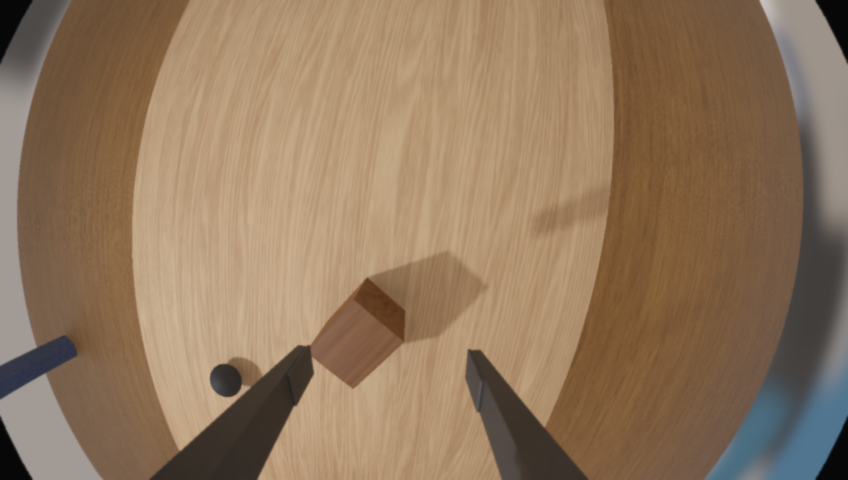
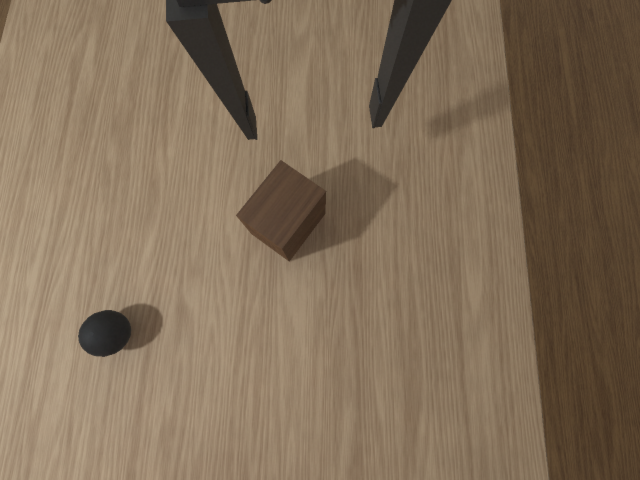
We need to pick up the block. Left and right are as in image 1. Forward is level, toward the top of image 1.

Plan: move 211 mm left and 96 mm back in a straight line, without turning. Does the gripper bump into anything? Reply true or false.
false
